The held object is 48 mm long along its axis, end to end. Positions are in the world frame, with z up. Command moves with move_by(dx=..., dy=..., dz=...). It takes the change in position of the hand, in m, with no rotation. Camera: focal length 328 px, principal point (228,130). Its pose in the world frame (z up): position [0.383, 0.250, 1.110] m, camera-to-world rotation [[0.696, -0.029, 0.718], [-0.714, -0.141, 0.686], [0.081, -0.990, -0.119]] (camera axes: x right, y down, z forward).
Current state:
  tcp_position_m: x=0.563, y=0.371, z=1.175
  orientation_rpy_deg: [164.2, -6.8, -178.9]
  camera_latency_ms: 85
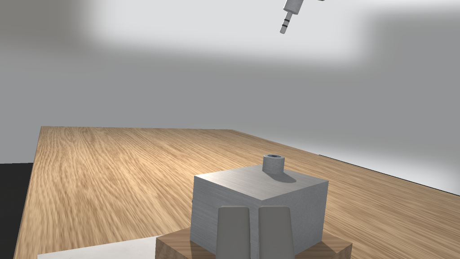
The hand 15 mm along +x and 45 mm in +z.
move_by(dx=0.015, dy=0.000, dz=0.045)
